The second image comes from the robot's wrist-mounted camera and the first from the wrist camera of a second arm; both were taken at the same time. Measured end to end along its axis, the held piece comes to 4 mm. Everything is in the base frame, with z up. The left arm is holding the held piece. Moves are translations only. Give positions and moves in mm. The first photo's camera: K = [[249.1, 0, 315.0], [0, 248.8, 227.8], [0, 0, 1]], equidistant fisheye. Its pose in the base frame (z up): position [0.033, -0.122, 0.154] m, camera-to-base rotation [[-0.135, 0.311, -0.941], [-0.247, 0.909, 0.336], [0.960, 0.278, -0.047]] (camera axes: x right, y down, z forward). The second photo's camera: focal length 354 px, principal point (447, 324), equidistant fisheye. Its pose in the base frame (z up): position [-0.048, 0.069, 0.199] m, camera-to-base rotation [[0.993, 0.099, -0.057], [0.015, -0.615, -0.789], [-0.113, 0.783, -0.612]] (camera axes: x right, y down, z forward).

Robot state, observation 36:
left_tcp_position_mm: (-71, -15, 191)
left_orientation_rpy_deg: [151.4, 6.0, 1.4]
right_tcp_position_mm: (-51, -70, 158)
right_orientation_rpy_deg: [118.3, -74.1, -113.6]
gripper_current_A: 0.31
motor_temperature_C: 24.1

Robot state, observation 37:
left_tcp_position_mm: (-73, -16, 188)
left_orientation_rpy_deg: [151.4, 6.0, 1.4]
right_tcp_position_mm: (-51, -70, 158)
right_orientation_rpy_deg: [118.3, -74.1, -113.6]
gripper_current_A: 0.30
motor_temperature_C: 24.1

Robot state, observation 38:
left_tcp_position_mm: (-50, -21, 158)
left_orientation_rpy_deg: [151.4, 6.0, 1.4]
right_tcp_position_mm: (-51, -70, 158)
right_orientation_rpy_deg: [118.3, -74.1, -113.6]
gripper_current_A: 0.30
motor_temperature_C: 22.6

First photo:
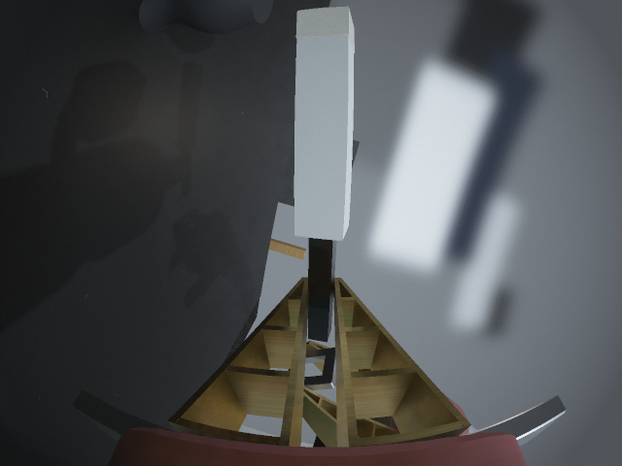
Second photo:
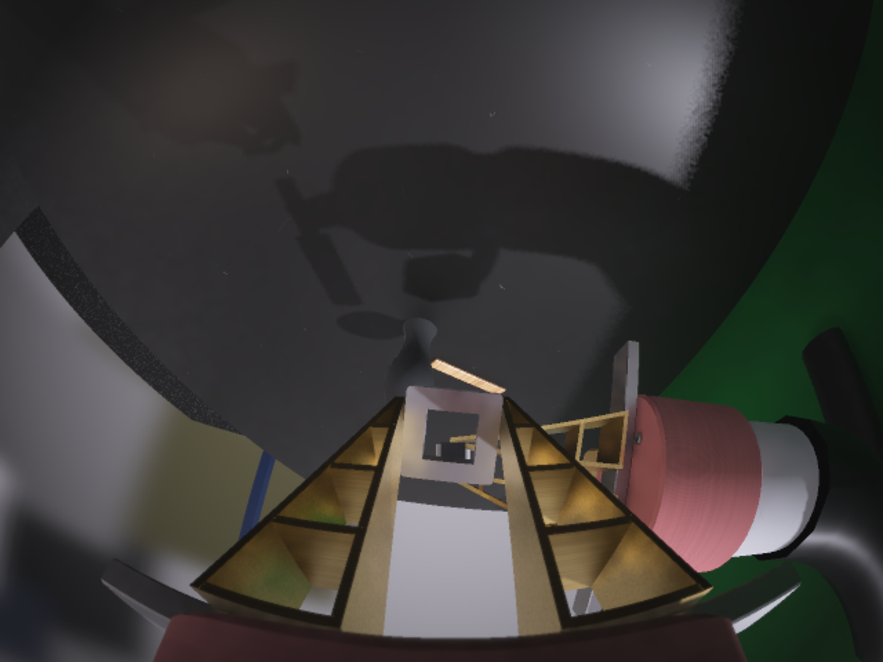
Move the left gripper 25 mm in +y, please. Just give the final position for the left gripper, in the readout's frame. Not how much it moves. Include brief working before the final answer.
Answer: Now at (-50, -21, 158)
Move by (0, 25, 0)
x: -50 + 0 = -50
y: -21 + 25 = 4
z: 158 + 0 = 158
Answer: (-50, 4, 158)
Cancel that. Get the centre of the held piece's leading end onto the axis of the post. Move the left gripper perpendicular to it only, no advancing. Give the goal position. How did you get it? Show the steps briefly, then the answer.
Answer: Now at (-50, -21, 158)
Move by (1, -1, 4)
x: -50 + 1 = -49
y: -21 - 1 = -22
z: 158 + 4 = 162
Answer: (-49, -22, 162)
